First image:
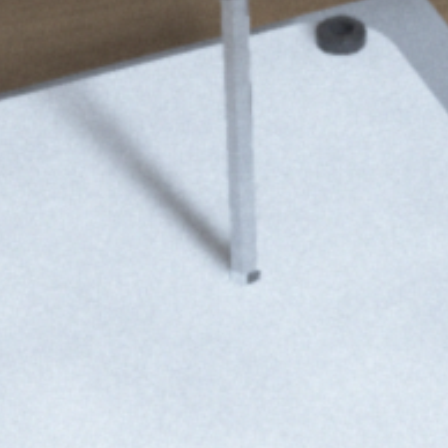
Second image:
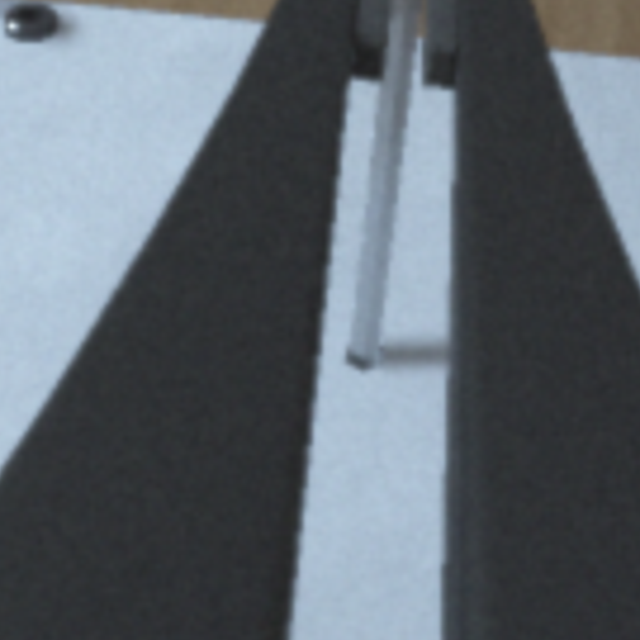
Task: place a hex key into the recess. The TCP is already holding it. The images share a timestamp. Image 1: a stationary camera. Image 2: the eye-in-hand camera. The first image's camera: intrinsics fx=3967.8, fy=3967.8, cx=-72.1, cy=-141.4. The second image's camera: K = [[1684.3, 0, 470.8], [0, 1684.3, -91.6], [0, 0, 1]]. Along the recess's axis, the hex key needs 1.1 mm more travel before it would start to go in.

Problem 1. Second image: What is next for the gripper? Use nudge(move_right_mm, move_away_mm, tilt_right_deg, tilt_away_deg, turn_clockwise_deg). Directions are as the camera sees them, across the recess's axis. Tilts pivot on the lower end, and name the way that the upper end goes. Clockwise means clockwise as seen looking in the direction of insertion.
nudge(0.2, 0.1, 0, 1, 0)
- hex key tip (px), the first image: (244,267)
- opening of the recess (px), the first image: (243,274)
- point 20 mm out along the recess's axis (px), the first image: (236,129)
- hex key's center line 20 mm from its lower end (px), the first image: (239,121)
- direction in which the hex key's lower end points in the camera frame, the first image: [0.07, 0.84, 0.53]
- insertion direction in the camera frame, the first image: [0.08, 0.84, 0.53]
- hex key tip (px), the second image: (364,347)
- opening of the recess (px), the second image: (364,355)
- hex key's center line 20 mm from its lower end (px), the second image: (384,179)
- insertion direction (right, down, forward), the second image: [-0.12, 0.86, 0.50]
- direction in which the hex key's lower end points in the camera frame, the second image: [-0.12, 0.86, 0.50]
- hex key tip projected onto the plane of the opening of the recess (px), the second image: (363,356)
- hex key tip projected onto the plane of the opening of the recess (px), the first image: (244,275)
